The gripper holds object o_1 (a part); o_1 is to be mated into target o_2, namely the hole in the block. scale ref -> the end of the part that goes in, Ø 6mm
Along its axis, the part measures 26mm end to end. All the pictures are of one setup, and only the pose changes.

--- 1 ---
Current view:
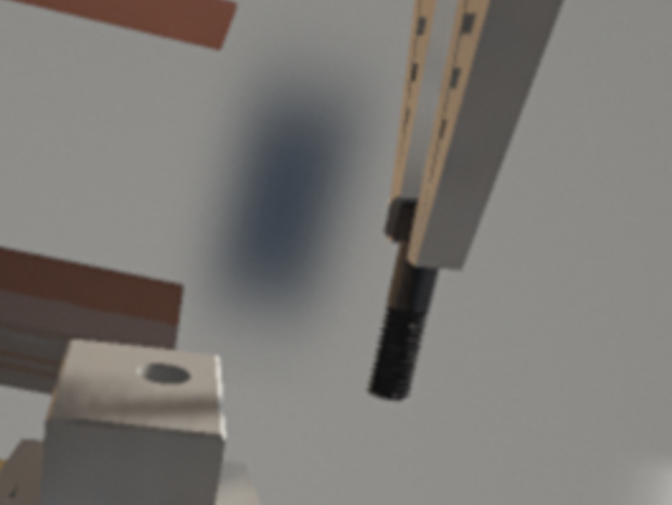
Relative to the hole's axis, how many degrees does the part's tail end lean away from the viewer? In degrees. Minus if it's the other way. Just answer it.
6
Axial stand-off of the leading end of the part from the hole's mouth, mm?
0.4 mm

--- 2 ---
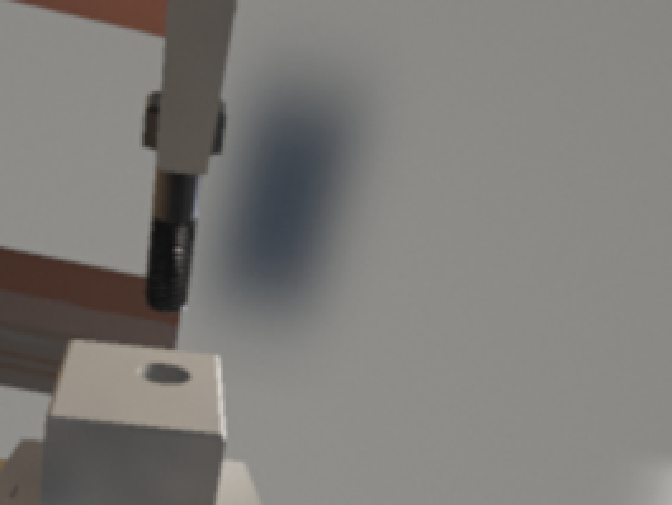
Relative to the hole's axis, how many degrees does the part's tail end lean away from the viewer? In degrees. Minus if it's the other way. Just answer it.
-9
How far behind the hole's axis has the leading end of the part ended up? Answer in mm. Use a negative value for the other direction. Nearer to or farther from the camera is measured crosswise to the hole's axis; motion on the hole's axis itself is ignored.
-1.3
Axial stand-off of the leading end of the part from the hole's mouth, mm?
10.5 mm

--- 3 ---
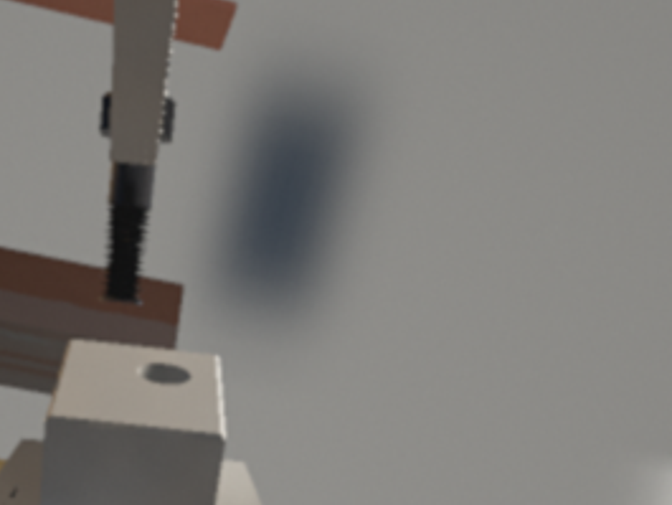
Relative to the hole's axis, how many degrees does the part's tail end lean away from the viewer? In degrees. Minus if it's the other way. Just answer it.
18
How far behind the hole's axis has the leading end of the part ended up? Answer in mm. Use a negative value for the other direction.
0.3
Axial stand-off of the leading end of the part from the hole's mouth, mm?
9.4 mm

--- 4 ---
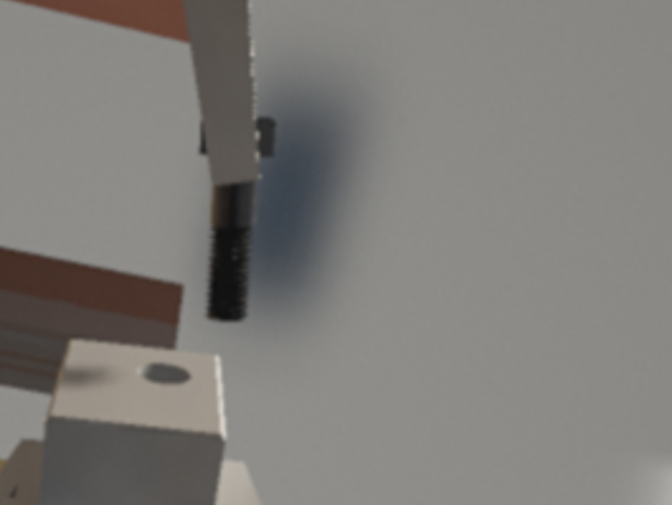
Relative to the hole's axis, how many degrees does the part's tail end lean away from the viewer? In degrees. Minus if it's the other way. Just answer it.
7
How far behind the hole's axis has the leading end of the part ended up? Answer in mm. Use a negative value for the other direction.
3.4
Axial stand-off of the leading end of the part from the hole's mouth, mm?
7.9 mm

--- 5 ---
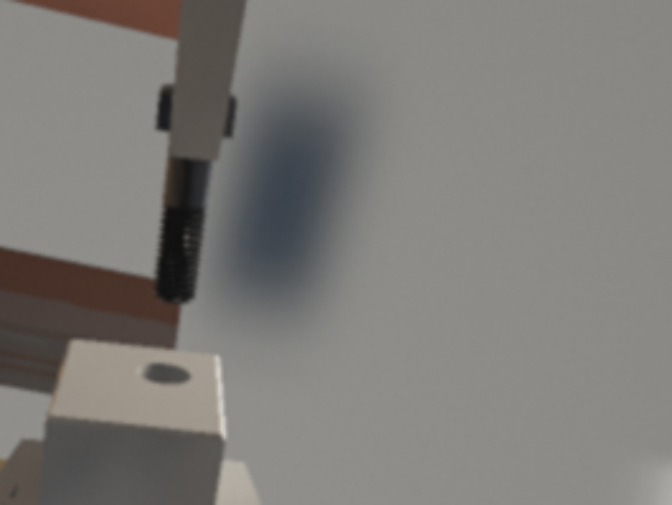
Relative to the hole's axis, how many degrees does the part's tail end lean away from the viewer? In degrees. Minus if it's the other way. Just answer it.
0
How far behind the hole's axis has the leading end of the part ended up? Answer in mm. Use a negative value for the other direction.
0.0
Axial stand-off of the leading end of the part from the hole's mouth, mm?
11.0 mm

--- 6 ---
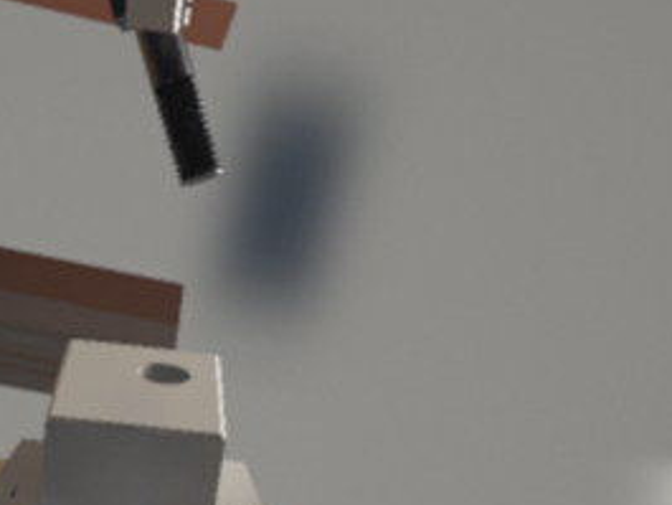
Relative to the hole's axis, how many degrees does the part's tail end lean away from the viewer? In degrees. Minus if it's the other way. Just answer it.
20
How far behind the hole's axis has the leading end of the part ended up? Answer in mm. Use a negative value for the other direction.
3.7
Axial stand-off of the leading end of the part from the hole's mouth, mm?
25.7 mm

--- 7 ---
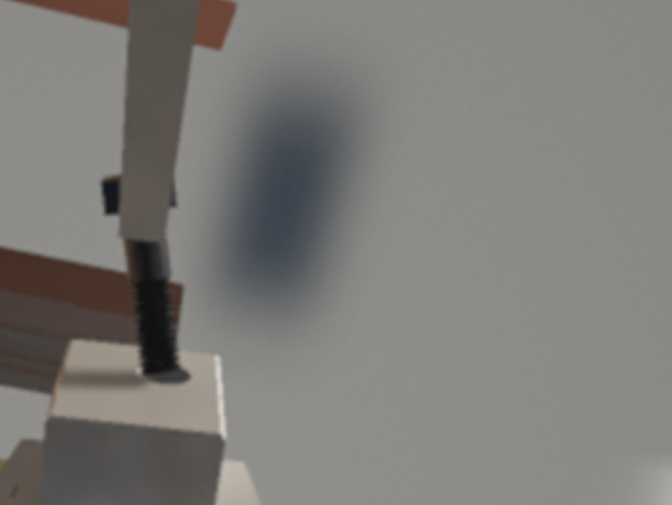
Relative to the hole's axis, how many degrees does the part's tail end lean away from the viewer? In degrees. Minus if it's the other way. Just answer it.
14
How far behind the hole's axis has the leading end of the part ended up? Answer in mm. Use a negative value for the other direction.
-2.1
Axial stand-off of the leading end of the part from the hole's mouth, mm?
1.1 mm

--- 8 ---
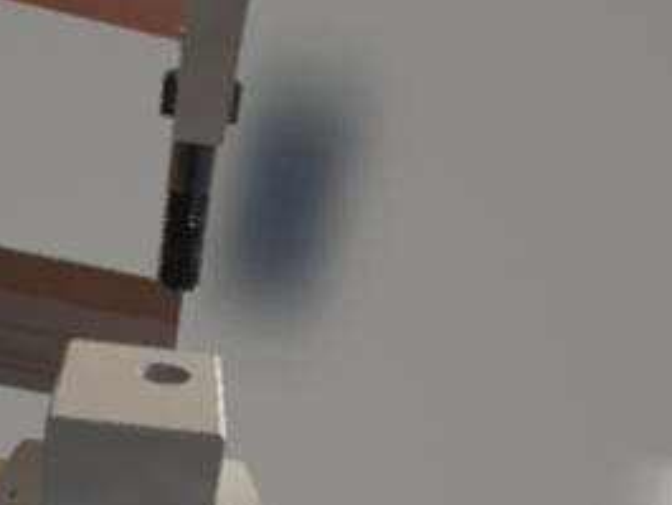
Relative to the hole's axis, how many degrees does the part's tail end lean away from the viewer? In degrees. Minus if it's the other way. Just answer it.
0
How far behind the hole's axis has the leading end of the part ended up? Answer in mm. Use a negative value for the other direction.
0.2
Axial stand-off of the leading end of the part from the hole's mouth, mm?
12.6 mm
